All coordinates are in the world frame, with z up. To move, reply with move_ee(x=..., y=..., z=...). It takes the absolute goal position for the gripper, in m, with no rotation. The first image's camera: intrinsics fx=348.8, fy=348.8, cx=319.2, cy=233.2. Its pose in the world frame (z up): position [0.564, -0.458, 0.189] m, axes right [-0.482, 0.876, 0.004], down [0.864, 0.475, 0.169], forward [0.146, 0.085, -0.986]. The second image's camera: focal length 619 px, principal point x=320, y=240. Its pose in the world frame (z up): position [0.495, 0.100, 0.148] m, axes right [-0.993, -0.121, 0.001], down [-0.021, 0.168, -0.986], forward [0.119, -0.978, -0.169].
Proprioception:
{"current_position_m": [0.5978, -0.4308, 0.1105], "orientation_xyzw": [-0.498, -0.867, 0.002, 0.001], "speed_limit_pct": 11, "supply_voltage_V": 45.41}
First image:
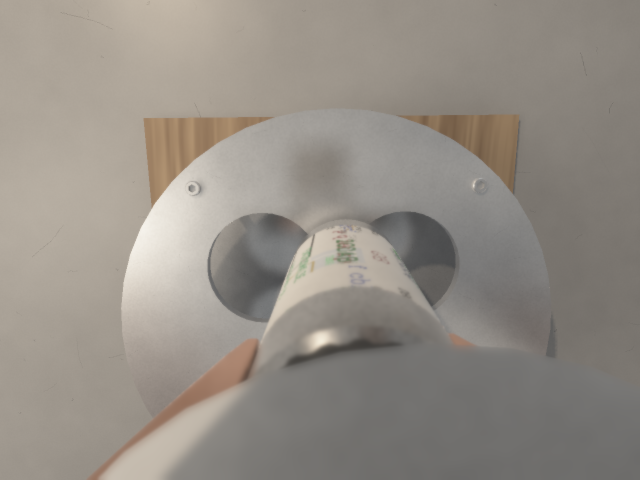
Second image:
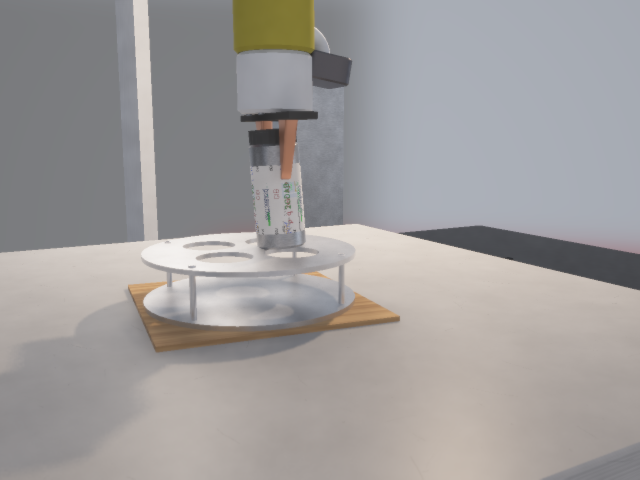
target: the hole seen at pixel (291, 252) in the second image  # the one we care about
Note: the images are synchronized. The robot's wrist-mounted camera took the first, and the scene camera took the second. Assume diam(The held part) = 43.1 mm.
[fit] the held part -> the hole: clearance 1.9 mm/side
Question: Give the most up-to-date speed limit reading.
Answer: 11%
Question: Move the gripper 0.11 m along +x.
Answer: move_ee(x=0.7078, y=-0.4308, z=0.1105)
